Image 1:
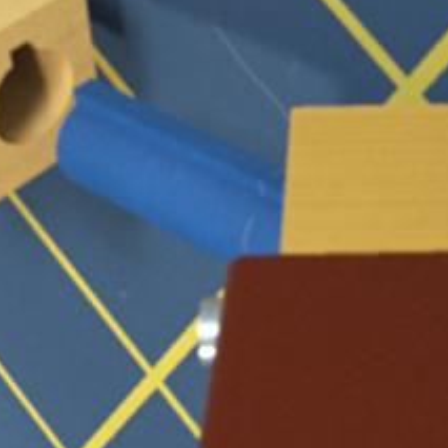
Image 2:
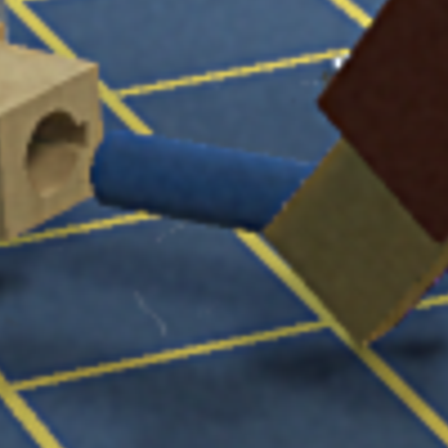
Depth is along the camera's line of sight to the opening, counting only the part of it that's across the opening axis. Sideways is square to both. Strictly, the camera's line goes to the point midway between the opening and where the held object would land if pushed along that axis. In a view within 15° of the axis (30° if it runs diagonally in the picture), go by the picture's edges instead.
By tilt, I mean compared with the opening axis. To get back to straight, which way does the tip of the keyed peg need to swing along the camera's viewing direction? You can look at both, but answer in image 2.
Away from the camera
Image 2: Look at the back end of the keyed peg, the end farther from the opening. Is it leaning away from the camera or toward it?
Away
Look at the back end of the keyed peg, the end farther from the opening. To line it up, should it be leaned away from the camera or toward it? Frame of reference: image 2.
Toward it
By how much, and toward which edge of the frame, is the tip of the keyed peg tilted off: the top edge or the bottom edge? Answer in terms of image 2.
3° toward the bottom edge
